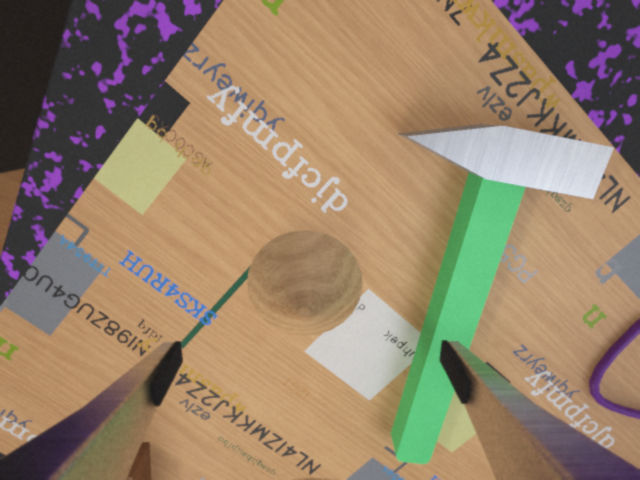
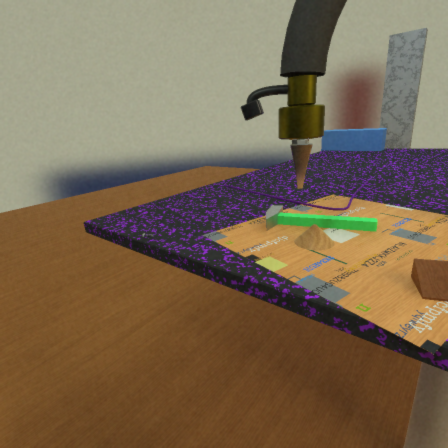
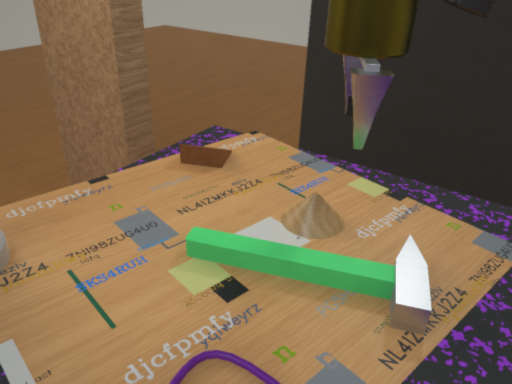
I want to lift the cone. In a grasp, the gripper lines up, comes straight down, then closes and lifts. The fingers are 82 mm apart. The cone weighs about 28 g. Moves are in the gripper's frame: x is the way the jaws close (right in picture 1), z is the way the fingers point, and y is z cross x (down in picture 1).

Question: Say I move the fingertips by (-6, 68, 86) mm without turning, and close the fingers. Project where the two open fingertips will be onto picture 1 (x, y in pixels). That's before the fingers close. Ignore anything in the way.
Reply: (231, 365) and (372, 364)

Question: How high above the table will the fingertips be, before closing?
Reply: 22 mm

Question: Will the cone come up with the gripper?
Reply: No
